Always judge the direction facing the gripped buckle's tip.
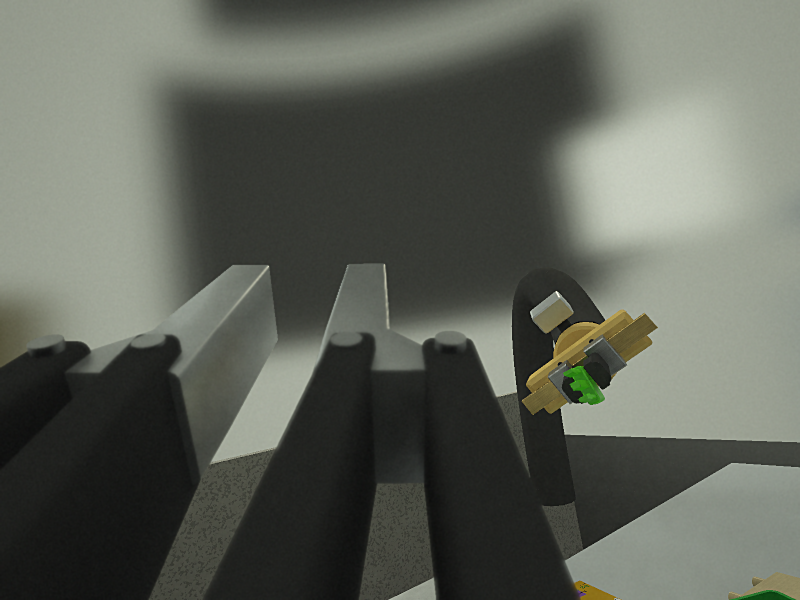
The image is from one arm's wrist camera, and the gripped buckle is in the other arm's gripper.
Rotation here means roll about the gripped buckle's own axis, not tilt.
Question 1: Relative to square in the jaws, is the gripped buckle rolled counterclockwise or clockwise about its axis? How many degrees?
clockwise, 7 degrees
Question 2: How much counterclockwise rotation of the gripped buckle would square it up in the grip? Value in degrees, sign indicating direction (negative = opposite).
7
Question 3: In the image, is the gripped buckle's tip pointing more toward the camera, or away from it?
toward
